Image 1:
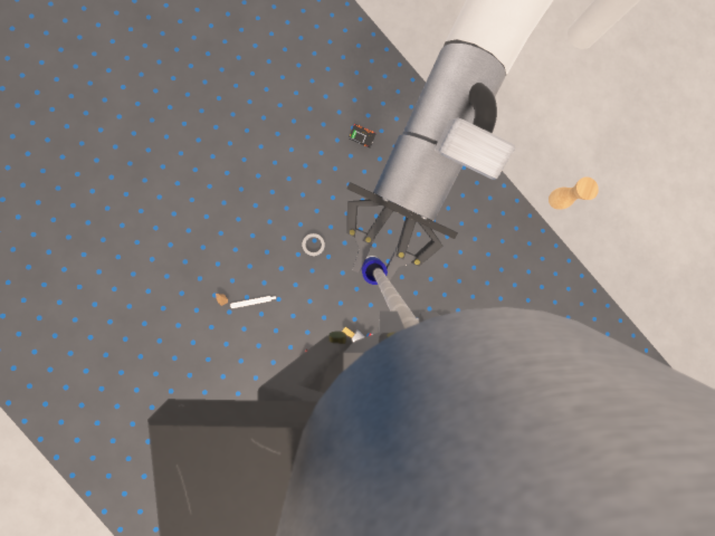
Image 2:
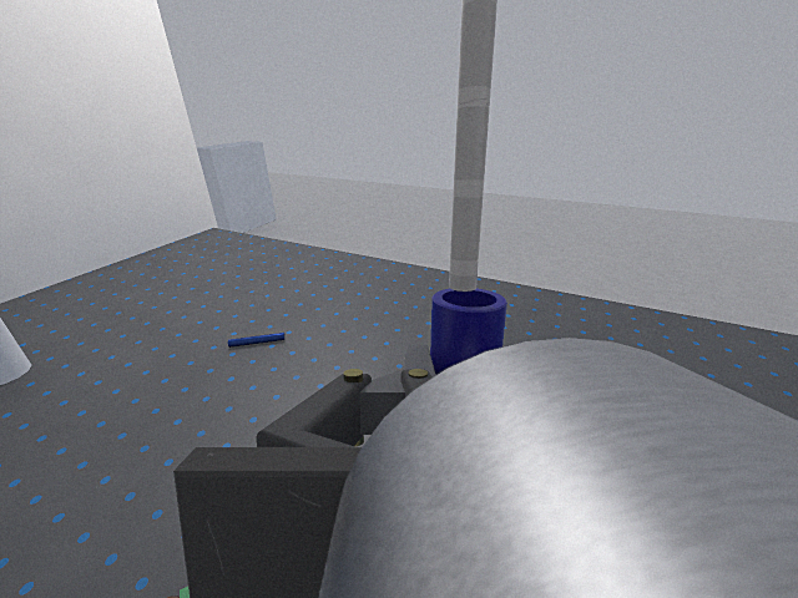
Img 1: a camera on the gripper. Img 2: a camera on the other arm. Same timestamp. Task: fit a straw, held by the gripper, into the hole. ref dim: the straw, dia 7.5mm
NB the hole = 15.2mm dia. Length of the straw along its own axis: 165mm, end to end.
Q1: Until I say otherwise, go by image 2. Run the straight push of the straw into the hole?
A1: Yes. It's lined up and straight, so push it straight in.
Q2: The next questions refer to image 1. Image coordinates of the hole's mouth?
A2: (374,272)
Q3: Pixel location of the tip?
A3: (378,273)
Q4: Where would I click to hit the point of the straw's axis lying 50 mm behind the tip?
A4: (384,283)
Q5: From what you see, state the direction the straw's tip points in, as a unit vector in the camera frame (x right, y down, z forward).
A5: [-0.01, -0.11, 0.99]
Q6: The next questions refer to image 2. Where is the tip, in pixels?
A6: (462,287)
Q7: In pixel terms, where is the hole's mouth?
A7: (469,297)
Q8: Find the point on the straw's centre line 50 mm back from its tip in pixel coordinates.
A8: (475,78)
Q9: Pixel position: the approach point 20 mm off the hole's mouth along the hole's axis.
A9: (473,225)
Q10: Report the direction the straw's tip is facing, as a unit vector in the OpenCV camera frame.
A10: [0.00, 0.95, 0.31]
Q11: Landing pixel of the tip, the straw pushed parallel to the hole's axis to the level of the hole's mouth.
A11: (461,298)
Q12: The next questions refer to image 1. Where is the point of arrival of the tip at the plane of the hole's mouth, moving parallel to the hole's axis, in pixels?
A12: (377,272)
